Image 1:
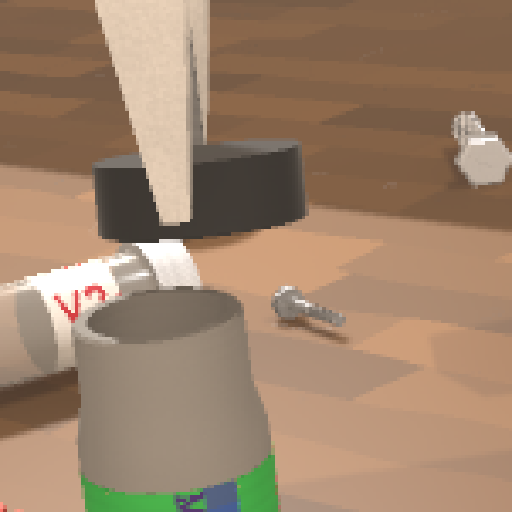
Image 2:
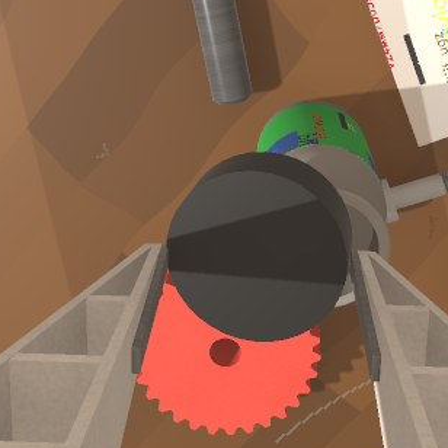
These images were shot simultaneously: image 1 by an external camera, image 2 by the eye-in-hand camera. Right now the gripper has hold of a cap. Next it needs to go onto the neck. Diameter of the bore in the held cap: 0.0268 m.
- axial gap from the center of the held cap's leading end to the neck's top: 9.6 mm
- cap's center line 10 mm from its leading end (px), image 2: [256, 255]
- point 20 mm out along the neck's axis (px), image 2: [332, 298]
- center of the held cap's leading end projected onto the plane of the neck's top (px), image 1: [210, 284]
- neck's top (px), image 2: [325, 250]

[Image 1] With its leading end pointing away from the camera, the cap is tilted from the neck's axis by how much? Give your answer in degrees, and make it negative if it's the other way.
-10
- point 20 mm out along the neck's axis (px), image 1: [139, 186]
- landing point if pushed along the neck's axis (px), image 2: [266, 213]

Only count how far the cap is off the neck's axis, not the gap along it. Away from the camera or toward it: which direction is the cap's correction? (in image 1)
Toward the camera.
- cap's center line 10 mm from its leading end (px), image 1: [196, 160]

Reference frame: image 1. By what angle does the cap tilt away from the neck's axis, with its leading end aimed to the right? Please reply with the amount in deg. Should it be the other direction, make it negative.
-1
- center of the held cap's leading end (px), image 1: [203, 225]
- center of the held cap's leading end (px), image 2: [266, 233]
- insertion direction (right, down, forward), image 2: [0.01, -0.26, 0.97]
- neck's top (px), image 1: [156, 314]

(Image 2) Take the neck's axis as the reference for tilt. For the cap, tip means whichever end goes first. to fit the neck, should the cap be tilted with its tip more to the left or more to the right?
left

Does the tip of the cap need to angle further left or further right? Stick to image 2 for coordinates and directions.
Further left
